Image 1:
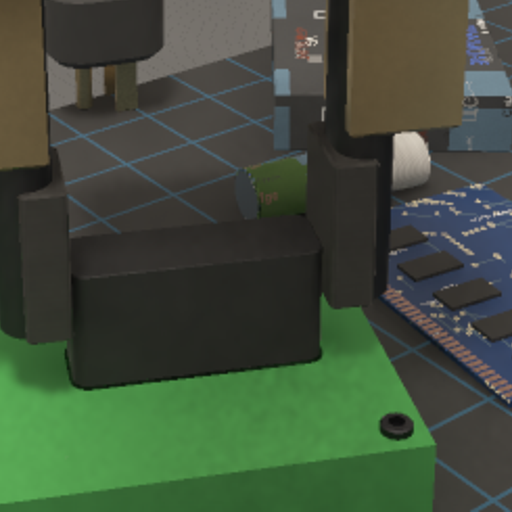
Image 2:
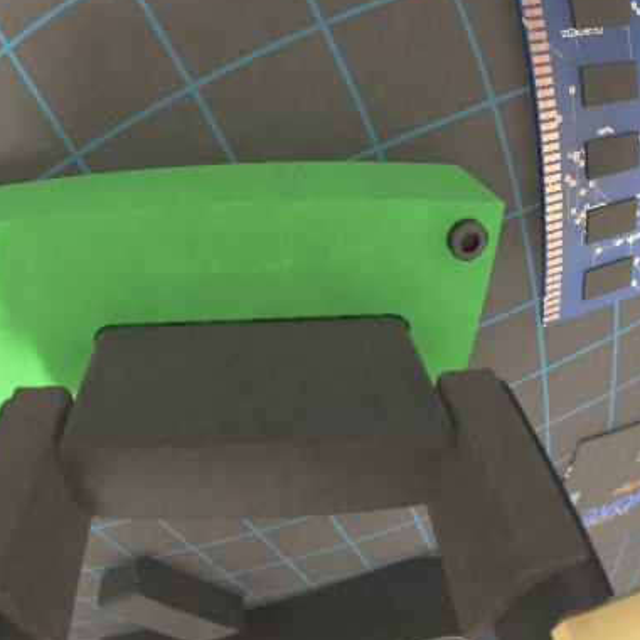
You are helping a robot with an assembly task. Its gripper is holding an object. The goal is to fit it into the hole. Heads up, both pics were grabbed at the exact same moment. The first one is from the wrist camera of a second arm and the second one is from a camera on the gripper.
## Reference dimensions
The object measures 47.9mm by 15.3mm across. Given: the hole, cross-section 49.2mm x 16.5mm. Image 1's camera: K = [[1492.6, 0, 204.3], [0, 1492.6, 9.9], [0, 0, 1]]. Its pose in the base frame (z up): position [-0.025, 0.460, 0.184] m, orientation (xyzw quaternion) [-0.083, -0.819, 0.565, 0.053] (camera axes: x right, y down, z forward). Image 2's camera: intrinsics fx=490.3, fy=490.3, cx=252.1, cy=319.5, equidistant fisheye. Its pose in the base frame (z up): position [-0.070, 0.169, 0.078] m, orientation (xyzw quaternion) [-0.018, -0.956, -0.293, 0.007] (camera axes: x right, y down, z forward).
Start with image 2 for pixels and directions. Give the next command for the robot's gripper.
It's lined up and straight, so push it straight in.

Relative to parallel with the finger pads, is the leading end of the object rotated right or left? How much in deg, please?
0 deg
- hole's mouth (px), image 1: (193, 352)
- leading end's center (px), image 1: (193, 351)
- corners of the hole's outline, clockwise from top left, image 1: (62, 343), (305, 315), (327, 361), (71, 392)
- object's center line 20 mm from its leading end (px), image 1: (192, 261)
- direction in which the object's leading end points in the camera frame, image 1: [0.01, 0.93, 0.36]
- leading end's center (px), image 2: (253, 363)
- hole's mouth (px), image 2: (253, 362)
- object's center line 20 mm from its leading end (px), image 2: (257, 463)
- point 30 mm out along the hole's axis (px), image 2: (259, 530)
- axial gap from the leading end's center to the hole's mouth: 0.2 mm
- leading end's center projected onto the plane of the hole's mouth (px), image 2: (253, 362)
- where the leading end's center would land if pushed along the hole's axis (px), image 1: (193, 352)
